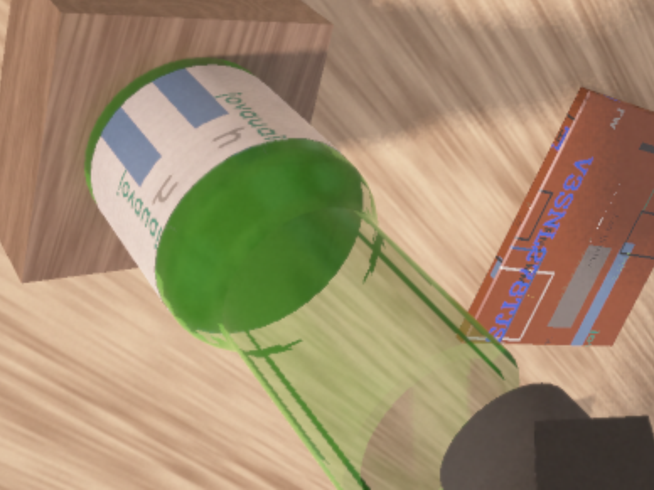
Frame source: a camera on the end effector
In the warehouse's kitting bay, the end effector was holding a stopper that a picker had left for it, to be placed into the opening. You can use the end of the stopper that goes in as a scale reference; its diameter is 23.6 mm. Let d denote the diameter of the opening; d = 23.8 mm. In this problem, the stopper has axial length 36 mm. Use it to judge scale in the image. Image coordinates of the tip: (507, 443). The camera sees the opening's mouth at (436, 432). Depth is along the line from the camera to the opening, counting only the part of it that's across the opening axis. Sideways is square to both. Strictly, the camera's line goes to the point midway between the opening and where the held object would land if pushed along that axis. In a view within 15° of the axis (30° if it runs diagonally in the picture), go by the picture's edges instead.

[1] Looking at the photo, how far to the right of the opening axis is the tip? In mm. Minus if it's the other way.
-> 5.9
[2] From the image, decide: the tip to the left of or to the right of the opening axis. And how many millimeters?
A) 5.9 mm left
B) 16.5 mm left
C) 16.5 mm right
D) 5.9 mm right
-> D
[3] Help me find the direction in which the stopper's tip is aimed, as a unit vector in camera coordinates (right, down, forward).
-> [-0.52, -0.45, 0.73]
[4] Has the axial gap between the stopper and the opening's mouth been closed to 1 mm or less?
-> no
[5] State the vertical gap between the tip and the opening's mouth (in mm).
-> 7.5 mm
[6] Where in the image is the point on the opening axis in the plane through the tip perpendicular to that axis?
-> (469, 469)
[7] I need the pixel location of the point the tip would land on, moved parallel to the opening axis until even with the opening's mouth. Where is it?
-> (474, 408)
